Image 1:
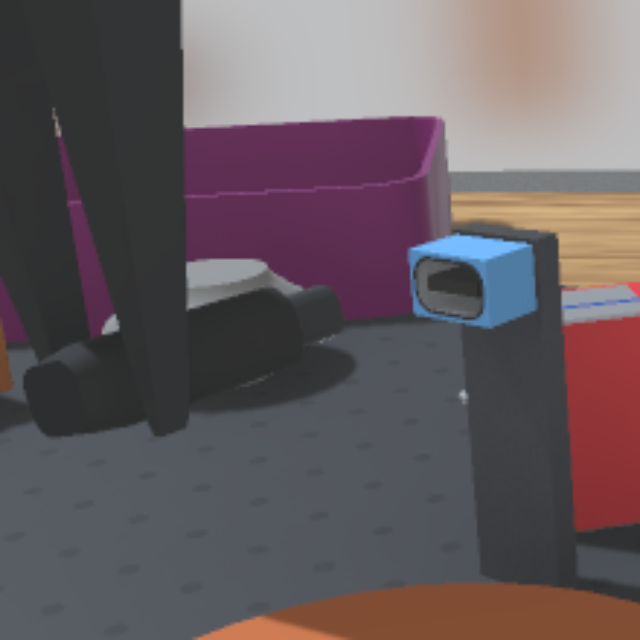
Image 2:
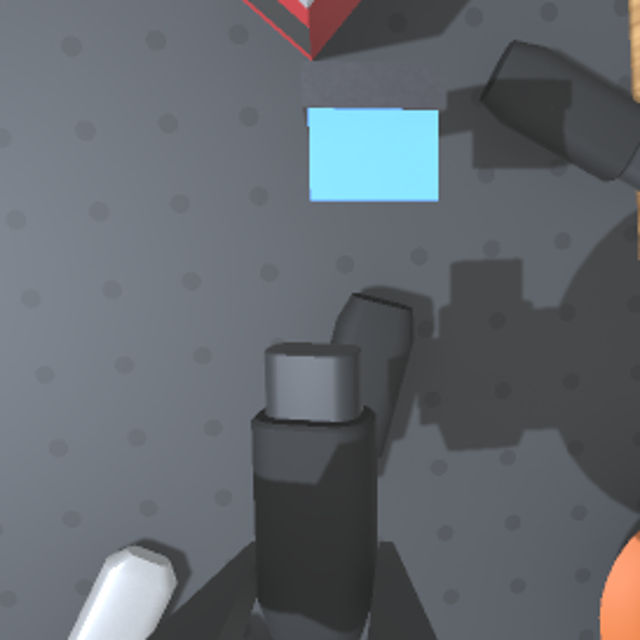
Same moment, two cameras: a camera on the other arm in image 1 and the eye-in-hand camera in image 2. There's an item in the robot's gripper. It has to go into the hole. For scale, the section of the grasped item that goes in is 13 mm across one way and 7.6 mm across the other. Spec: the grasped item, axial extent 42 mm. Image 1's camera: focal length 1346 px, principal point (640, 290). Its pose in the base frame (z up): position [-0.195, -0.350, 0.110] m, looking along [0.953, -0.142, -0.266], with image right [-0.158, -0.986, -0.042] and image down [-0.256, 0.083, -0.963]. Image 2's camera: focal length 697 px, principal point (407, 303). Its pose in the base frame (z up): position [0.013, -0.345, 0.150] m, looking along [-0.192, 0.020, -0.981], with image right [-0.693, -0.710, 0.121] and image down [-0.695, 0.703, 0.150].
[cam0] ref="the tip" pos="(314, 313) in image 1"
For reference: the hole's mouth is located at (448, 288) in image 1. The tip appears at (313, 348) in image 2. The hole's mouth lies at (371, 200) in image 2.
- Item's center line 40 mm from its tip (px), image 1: (65, 396)
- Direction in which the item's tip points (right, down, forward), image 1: [0.58, -0.24, 0.78]
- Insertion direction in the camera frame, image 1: [0.58, -0.24, 0.78]
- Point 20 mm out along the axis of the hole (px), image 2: (372, 347)
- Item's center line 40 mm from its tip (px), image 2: (318, 619)
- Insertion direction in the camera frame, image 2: [0.00, -0.99, -0.15]
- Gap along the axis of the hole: 20 mm
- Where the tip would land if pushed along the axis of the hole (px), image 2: (310, 200)
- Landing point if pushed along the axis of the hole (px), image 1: (411, 281)

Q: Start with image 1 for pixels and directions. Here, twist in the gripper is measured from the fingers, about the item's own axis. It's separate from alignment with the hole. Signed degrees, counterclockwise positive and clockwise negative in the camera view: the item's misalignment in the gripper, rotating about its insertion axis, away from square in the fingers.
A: 9.4°

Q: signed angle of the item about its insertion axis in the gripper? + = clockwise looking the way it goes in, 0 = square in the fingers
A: -9.4°

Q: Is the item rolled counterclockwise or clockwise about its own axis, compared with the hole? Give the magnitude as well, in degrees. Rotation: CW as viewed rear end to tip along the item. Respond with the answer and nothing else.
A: Counterclockwise, 16.8°

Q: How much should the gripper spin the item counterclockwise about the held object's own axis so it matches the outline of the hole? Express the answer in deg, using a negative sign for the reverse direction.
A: -16.8

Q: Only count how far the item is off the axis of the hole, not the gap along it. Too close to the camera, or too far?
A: Too far.

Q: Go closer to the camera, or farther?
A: Closer.
